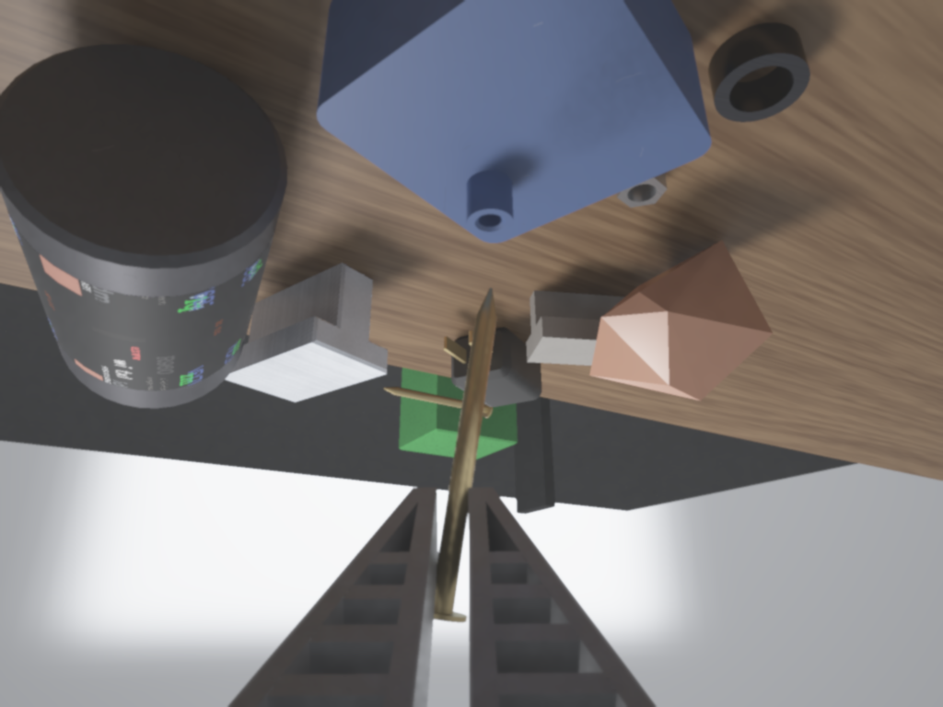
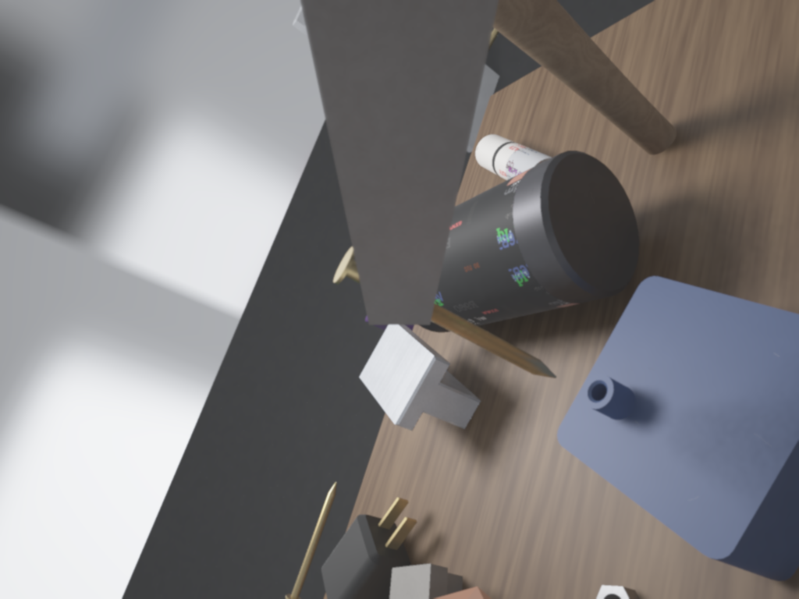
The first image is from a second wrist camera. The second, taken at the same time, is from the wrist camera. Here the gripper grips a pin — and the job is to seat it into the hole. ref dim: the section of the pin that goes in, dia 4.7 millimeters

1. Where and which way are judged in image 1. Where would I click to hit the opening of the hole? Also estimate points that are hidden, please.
(490, 223)

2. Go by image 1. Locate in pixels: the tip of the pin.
(490, 288)

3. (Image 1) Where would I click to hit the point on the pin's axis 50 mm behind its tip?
(456, 514)

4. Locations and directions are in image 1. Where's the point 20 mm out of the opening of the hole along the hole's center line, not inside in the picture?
(491, 299)

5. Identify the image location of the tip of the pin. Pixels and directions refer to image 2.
(555, 377)

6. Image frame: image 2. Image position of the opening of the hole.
(597, 391)

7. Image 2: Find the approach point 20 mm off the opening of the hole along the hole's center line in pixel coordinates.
(553, 368)

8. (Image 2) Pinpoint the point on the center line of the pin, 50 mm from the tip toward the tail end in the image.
(409, 299)

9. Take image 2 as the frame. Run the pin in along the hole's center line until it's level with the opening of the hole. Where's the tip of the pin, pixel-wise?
(590, 395)

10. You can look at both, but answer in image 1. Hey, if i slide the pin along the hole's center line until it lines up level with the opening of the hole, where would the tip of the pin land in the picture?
(489, 229)

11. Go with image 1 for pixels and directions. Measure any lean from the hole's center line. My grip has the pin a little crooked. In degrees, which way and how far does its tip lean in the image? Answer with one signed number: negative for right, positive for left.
-9°

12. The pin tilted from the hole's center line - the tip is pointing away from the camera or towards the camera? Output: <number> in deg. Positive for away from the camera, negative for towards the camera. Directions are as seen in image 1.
-7

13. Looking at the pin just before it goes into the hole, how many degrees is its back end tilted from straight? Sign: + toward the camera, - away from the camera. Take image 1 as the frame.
-7°

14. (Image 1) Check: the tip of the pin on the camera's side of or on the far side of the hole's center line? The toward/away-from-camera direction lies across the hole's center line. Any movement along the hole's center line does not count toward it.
far side

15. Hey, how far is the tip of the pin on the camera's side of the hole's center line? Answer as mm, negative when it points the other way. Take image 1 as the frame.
-2.6

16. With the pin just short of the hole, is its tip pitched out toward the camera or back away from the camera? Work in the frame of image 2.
Out toward the camera

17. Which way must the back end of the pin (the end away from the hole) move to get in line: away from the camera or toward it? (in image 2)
Toward it
